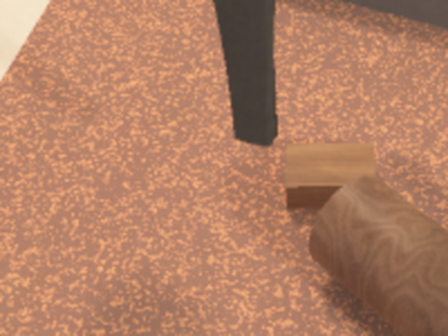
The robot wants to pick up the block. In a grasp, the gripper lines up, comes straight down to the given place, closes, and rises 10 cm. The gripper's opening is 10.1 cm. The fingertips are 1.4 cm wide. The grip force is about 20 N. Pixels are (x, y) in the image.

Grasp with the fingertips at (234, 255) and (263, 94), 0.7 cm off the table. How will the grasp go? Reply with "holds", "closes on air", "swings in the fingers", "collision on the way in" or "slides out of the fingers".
closes on air
